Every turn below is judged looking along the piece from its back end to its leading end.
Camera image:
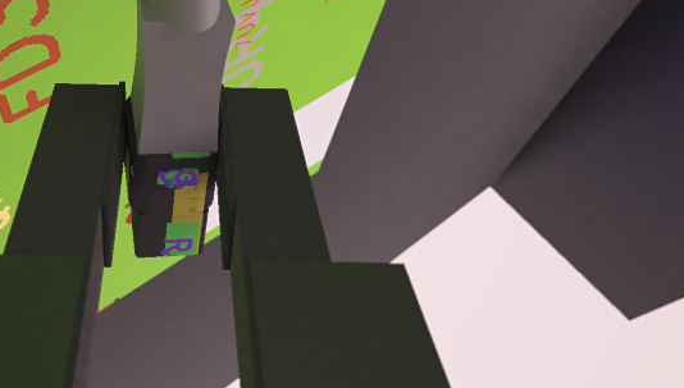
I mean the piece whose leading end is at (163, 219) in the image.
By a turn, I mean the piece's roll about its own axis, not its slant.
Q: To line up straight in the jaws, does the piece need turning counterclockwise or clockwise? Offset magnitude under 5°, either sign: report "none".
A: Clockwise
